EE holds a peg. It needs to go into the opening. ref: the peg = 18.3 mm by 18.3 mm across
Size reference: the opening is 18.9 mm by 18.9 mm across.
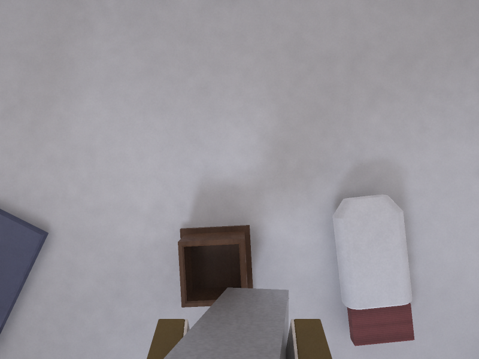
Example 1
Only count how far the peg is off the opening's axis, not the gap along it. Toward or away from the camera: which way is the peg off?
Away from the camera
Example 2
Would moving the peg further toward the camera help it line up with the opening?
Yes
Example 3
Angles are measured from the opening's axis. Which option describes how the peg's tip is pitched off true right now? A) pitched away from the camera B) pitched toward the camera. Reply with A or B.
A
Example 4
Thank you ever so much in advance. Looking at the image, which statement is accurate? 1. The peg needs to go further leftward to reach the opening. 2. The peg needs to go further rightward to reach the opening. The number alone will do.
1
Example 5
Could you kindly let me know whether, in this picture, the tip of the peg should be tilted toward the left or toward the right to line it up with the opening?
The tip should be tilted toward the left.
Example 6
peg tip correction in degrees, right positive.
-7.7
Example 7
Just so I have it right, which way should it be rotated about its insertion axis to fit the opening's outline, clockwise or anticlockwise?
Anticlockwise
